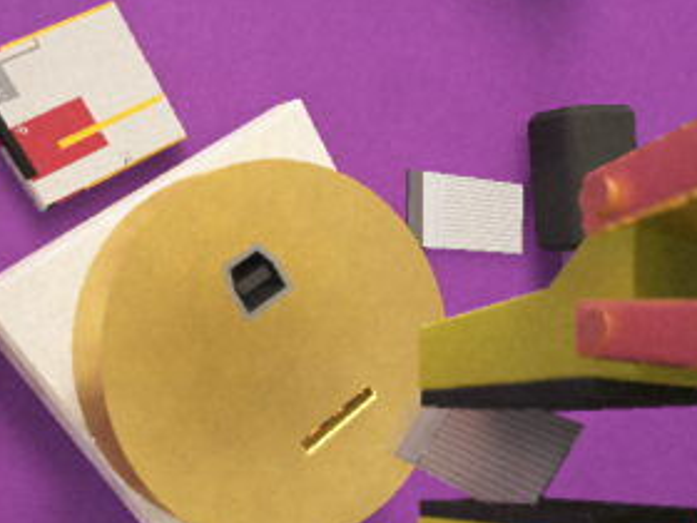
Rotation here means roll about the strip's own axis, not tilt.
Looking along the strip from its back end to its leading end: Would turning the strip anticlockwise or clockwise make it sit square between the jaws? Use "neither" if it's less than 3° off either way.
anticlockwise

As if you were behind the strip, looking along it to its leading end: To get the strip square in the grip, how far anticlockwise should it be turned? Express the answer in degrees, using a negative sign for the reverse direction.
28

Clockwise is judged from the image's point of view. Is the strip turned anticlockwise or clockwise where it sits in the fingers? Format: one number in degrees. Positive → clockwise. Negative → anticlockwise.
28

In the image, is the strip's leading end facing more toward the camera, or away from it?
away
